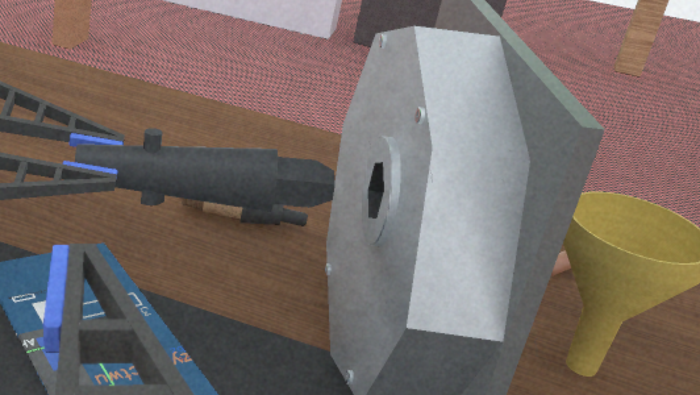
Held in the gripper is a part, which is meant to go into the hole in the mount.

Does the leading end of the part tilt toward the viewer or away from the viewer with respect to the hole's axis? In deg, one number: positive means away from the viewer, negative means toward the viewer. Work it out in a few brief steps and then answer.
If it were straight, the part would be seen about 79° from end-on
It's seen about 80° from end-on
Its back end leans 80 - 79 = 1° away from the viewer, so its leading end points toward the viewer
Final answer: -1
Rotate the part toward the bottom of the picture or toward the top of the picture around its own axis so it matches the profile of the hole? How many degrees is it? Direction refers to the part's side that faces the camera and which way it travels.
3 degrees down
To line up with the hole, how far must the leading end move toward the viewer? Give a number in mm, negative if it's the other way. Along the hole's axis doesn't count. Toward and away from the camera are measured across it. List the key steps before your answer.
Leading end at (331, 185), hole at (375, 190)
Gap along the axis ≈ 6.5 mm
Pushed straight in, it lands at (349, 188)
Its miss has a component of 25.8 px away from the viewer
Scale that way ≈ 0.7 px/mm
Offset = 25.8 / 0.7 = 36.9 mm
Final answer: 36.9
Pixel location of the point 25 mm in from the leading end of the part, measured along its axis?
(262, 179)
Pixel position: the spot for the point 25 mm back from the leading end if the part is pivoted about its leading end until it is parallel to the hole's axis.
(262, 176)
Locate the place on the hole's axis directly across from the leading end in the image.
(355, 187)
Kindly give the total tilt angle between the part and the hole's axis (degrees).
3
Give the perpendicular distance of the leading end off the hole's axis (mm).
36.9
